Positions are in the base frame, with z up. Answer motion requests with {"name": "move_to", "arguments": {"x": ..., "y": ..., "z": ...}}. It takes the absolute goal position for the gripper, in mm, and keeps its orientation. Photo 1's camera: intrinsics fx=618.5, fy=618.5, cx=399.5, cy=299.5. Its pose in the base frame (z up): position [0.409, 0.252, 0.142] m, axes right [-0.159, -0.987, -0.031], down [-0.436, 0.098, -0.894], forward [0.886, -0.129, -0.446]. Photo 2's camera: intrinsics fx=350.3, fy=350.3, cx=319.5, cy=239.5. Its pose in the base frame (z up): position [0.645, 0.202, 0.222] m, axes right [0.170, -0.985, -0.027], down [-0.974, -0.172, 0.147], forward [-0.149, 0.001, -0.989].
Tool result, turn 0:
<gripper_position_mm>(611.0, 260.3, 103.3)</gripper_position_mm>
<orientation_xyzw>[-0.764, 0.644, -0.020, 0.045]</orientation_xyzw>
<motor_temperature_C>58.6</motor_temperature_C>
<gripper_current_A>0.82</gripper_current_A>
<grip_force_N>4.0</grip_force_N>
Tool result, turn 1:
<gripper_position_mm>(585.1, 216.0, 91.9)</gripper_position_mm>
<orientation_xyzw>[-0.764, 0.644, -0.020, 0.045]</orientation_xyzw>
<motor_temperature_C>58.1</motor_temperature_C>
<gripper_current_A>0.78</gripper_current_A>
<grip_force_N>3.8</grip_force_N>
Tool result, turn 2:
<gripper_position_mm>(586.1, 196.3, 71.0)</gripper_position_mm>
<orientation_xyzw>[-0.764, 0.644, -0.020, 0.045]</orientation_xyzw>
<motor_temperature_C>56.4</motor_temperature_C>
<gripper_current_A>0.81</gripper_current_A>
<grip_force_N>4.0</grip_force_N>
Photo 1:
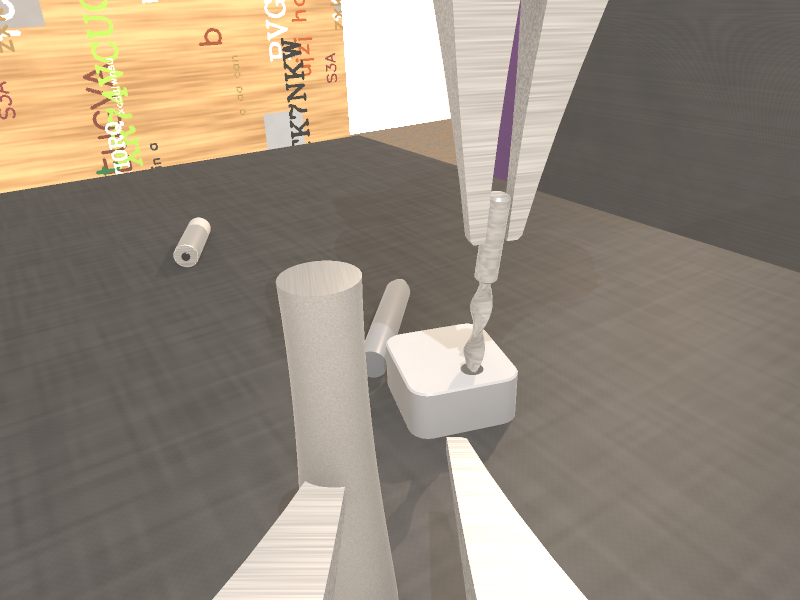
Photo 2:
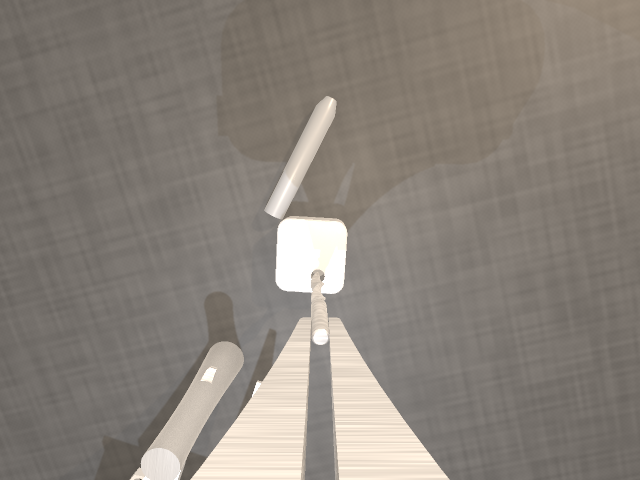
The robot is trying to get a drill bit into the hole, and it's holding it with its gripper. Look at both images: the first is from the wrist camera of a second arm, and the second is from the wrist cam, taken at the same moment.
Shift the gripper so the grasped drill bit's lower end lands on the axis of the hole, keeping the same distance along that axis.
{"name": "move_to", "arguments": {"x": 586.6, "y": 196.0, "z": 71.0}}
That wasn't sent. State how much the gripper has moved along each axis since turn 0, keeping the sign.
(-24.9, -64.0, -32.3)
